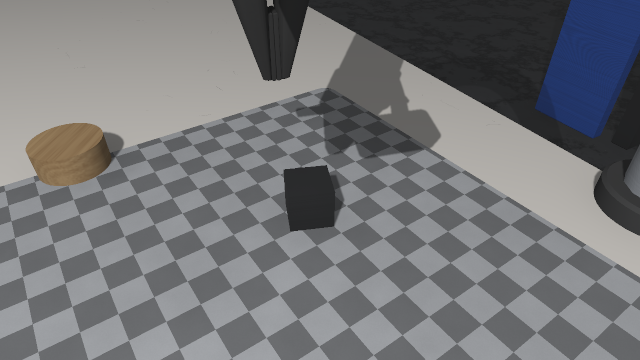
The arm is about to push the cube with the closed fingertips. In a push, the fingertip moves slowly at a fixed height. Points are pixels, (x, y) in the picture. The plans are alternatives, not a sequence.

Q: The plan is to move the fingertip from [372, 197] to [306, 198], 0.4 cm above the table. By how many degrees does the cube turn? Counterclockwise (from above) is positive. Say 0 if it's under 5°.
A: 50

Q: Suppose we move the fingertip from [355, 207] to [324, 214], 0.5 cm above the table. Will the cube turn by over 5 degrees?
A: Yes.
